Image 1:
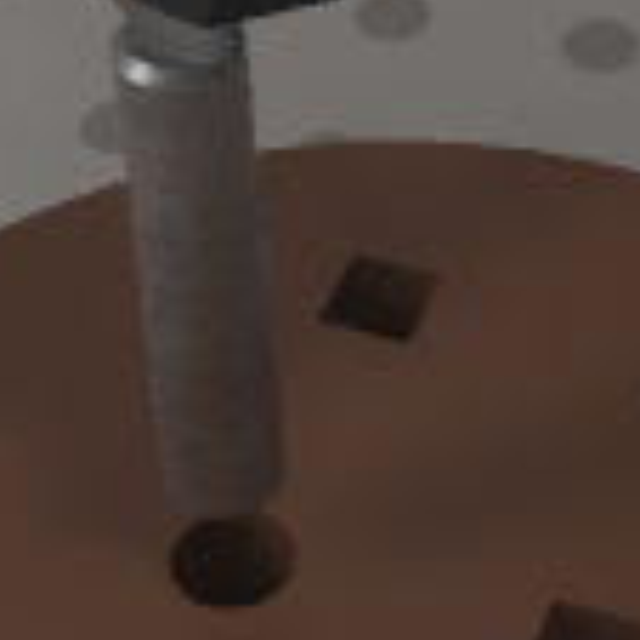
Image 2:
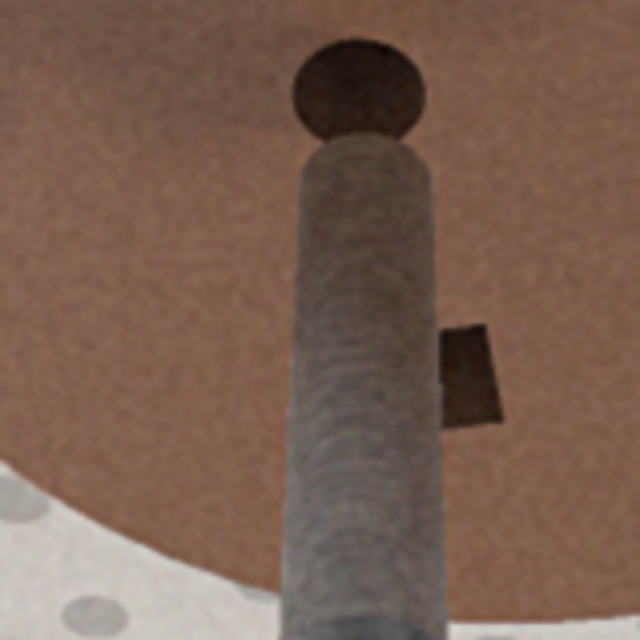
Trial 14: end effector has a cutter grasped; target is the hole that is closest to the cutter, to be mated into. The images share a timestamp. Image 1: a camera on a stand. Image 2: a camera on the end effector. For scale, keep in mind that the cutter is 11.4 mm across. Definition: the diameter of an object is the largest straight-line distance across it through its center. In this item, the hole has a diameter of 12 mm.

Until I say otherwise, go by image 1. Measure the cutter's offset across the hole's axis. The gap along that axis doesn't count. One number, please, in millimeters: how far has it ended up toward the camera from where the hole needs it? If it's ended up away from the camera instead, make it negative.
+0.7 mm
